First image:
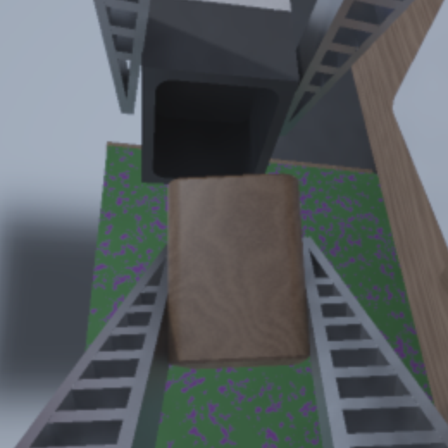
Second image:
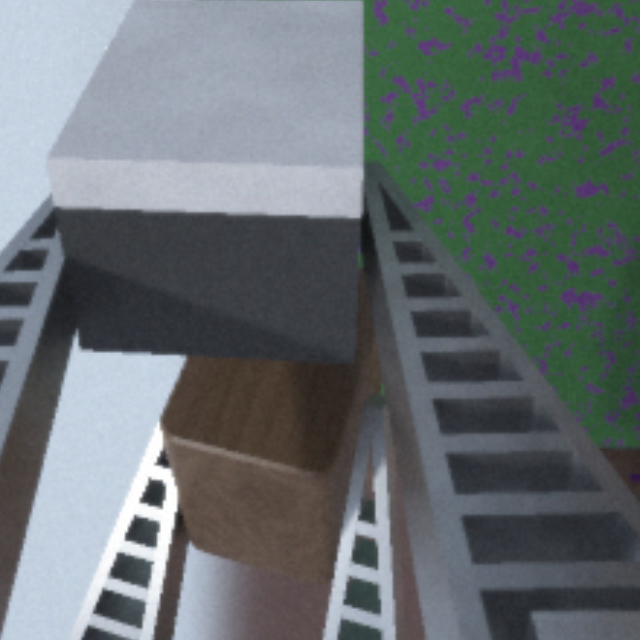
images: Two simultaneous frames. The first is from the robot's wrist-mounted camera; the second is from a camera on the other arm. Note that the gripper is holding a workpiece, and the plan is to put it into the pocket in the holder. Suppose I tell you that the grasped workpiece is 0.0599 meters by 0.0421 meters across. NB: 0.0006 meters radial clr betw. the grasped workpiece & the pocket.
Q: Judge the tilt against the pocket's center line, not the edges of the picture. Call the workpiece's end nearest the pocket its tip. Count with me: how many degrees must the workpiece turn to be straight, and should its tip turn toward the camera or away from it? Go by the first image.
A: 11 degrees, away from the camera.
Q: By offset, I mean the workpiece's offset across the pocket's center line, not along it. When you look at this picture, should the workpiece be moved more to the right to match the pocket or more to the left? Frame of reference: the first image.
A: left
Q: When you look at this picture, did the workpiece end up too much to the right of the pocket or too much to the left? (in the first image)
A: right
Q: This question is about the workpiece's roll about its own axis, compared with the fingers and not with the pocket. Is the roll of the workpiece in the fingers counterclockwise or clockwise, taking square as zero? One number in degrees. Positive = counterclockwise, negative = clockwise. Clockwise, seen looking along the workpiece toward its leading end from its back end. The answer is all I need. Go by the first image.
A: 0
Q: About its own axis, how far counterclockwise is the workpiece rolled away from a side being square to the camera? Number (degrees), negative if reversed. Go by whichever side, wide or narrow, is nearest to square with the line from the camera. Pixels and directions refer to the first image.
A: 3
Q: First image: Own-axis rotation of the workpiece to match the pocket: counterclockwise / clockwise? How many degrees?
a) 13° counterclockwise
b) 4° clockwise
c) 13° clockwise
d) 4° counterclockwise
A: c
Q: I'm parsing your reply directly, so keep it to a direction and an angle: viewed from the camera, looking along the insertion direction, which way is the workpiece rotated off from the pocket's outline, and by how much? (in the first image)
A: counterclockwise 13°
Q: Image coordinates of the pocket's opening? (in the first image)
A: [210, 138]
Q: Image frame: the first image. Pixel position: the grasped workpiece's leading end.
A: [237, 205]
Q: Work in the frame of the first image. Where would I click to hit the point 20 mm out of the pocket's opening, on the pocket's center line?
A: [211, 182]
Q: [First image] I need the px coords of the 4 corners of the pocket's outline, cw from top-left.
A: [155, 78], [282, 89], [251, 182], [152, 177]
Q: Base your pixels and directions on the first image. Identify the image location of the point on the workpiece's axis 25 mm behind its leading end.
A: [239, 272]
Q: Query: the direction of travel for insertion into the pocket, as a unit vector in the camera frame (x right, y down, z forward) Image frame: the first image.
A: [-0.06, -0.90, 0.44]
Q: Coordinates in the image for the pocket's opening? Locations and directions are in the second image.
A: [237, 244]
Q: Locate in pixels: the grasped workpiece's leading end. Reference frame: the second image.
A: [279, 346]
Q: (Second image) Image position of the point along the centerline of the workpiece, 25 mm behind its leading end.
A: [284, 404]
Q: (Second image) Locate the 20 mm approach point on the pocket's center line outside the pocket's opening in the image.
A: [240, 312]
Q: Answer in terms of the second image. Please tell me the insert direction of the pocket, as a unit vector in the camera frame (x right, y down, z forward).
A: [-0.02, -0.84, -0.54]
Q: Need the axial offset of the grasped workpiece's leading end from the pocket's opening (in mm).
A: 30
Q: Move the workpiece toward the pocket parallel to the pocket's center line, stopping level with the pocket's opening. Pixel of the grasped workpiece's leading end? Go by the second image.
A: [278, 247]
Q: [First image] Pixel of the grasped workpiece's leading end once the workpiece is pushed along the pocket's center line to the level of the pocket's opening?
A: [234, 138]
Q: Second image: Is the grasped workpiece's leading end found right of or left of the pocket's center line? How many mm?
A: 9 mm right
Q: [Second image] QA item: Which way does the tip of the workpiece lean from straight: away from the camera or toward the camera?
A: The tip leans 10° toward the camera.
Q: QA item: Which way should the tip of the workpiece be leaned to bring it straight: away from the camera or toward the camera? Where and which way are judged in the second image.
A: The tip should be leaned 10° away from the camera.
